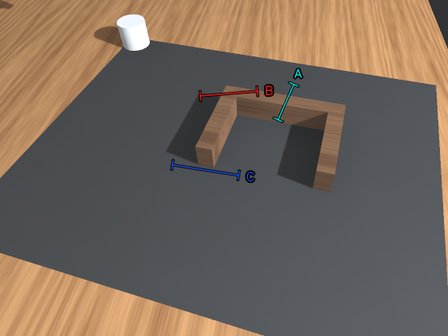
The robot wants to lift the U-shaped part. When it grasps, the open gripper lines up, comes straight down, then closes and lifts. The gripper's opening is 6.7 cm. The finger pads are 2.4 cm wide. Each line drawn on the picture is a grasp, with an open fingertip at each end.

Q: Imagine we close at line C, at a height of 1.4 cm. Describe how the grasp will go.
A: The fingers miss it, and close on air.
